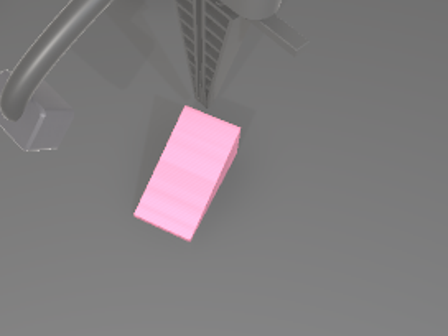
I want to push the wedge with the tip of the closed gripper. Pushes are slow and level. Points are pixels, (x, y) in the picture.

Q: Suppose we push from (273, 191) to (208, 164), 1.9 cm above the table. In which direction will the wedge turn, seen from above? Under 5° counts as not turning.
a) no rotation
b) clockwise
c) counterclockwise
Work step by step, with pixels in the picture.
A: In the picture, it goes mostly left.
The center of mass is at (194, 163). Projected to the push's height, it's at (194, 157).
The push's line passes through the center of mass.
Pushing left, through the center of mass, slides it with almost no turn.
Answer: a
